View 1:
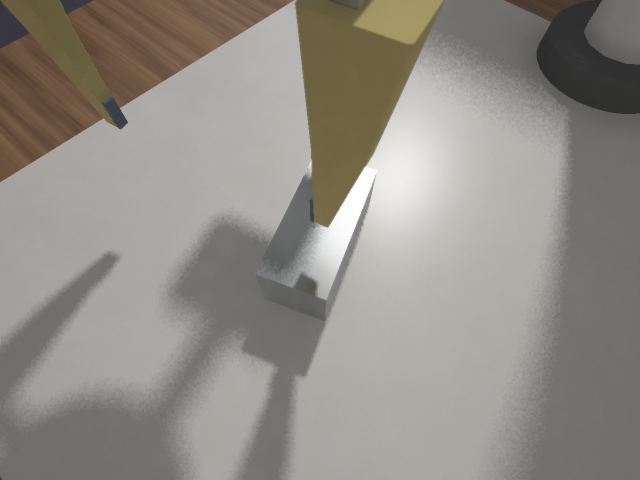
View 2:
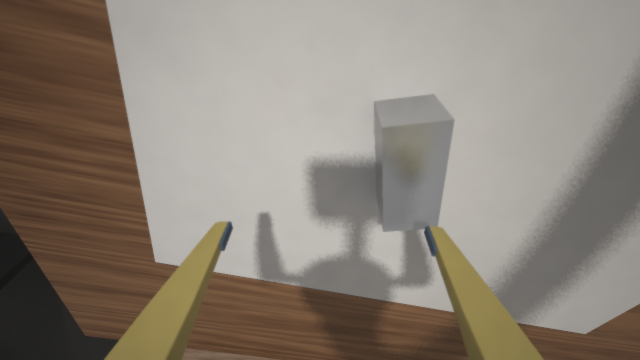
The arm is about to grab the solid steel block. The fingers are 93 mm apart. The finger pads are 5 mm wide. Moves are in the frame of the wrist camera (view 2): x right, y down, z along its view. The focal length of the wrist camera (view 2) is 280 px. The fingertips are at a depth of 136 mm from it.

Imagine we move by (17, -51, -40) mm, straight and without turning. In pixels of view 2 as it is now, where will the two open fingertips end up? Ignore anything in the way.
(244, 94) and (517, 97)

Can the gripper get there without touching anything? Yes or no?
Yes

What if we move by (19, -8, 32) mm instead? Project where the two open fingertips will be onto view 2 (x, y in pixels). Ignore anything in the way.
(280, 203) and (437, 206)

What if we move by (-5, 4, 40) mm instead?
(244, 220) and (392, 223)

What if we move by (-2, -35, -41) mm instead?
(188, 141) and (463, 145)

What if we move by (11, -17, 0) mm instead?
(255, 189) and (448, 192)

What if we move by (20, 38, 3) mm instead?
(275, 300) and (464, 306)

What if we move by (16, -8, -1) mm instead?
(264, 209) and (458, 213)

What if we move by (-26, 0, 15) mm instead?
(193, 220) and (365, 223)
